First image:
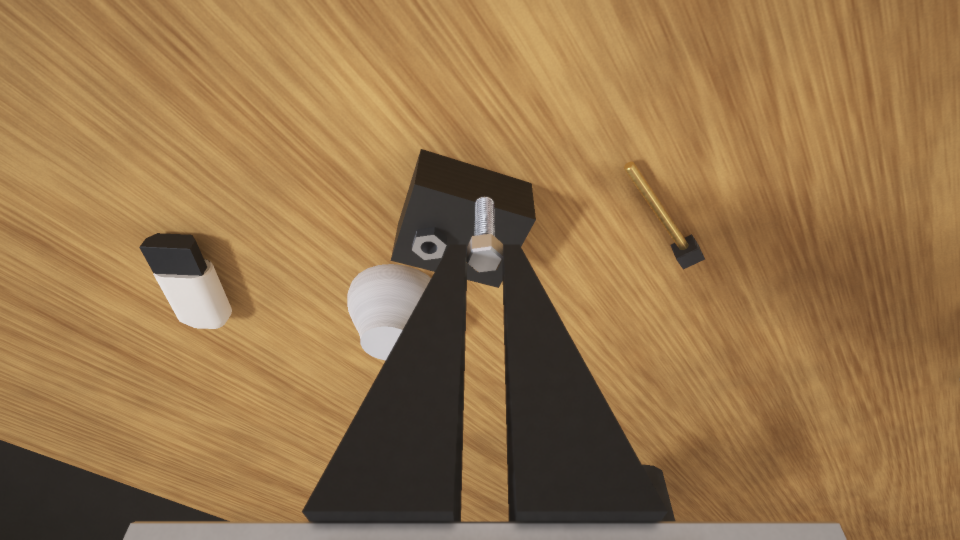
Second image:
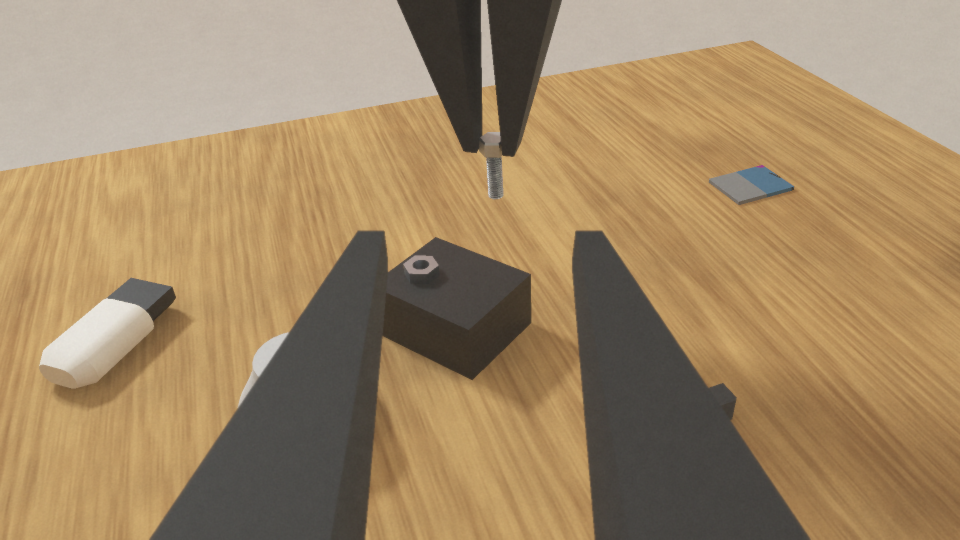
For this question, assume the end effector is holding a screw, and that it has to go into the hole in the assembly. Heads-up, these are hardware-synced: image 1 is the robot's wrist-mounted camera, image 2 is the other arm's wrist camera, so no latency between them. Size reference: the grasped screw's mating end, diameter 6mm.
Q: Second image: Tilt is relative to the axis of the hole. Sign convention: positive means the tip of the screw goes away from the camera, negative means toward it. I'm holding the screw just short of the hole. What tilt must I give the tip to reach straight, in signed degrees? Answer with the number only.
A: -2

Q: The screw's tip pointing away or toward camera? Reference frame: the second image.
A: away

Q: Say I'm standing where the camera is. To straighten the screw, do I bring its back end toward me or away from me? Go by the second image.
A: Away

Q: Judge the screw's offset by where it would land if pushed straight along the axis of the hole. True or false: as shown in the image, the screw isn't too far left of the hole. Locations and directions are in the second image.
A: True

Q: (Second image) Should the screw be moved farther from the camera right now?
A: No

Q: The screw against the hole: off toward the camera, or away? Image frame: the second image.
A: away
